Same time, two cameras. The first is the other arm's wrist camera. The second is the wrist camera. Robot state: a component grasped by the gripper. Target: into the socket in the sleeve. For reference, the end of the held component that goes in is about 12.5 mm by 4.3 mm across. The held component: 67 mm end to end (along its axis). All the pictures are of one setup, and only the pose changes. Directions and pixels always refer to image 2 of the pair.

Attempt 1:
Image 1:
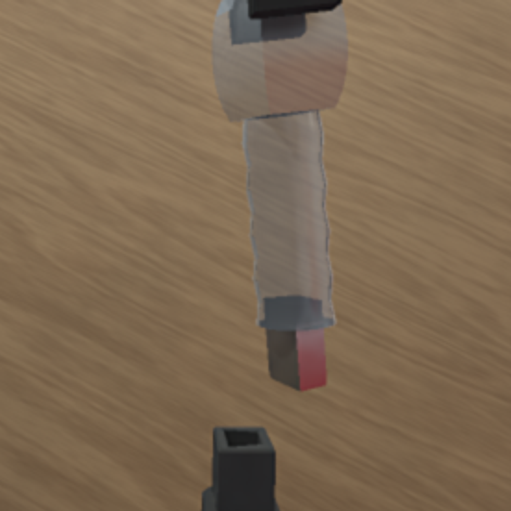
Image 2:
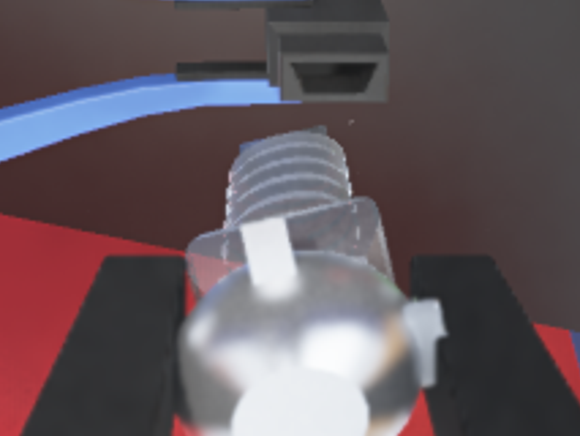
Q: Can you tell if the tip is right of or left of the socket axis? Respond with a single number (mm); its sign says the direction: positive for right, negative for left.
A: -8.5
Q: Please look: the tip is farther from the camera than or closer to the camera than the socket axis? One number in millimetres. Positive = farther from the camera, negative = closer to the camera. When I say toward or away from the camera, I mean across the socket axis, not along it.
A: 5.6
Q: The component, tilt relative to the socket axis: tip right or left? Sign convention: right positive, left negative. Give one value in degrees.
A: 0
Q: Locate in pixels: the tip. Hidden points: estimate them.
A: (286,148)
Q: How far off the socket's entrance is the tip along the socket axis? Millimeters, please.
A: 8.9 mm

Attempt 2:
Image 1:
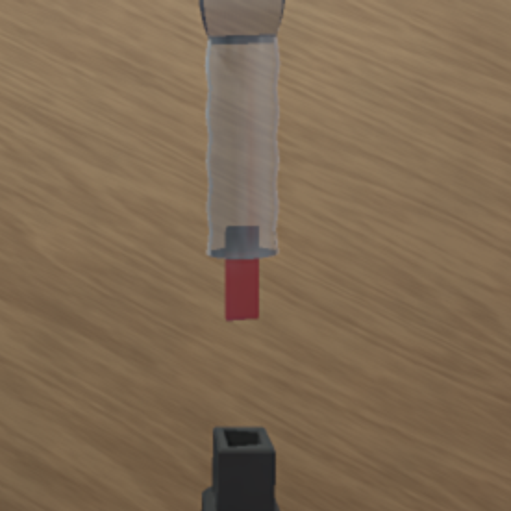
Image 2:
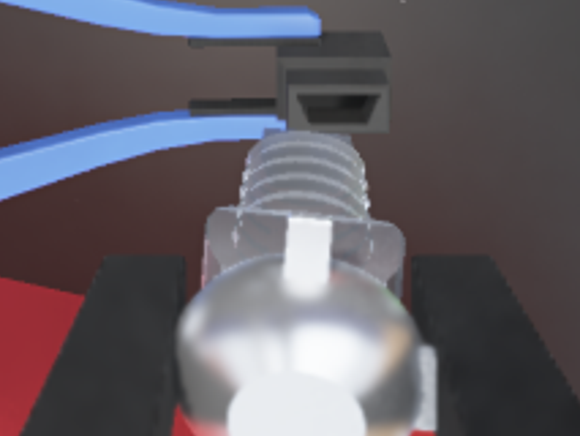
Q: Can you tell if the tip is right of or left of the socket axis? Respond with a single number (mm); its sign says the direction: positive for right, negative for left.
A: -5.5
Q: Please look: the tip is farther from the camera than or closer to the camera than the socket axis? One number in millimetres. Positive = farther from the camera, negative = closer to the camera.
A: -1.6
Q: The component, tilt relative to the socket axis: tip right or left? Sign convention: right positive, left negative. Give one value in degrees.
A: 2
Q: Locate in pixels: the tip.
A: (306,145)
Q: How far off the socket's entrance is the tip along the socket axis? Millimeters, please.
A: 17.7 mm
